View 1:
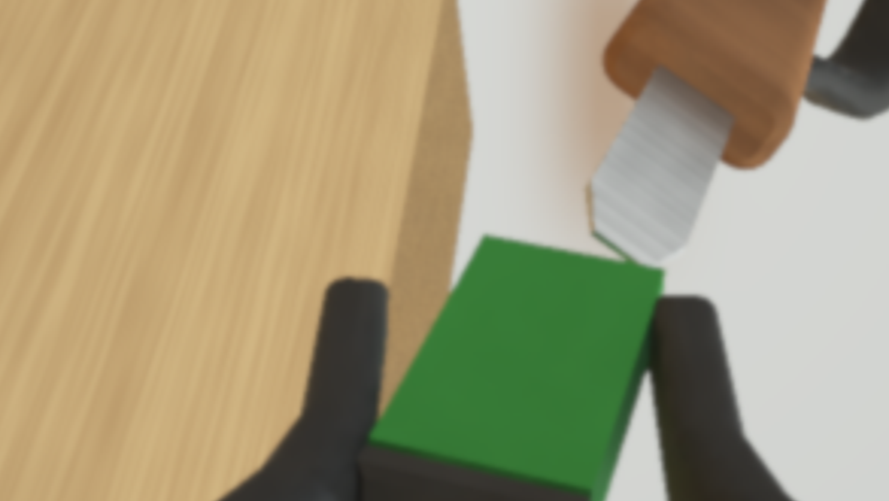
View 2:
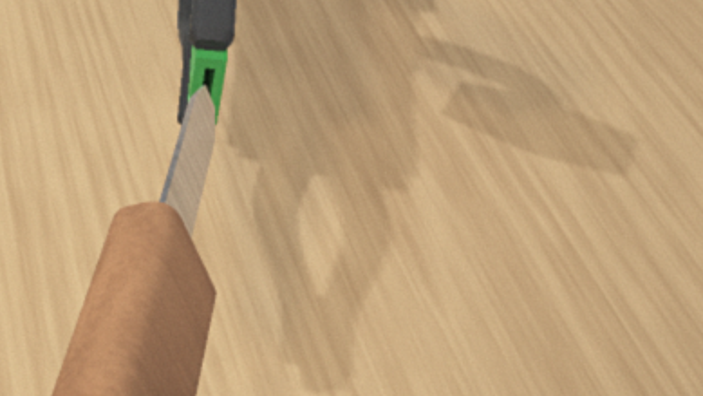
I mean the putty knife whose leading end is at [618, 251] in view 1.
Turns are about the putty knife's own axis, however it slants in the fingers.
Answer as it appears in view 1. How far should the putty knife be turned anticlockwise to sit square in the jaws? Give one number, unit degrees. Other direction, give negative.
+28
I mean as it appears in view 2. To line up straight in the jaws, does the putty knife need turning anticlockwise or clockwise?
Clockwise
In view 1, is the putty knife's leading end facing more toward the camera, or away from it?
Toward
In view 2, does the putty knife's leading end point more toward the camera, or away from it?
Away
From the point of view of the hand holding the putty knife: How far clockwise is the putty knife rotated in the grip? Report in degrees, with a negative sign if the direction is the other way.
-28
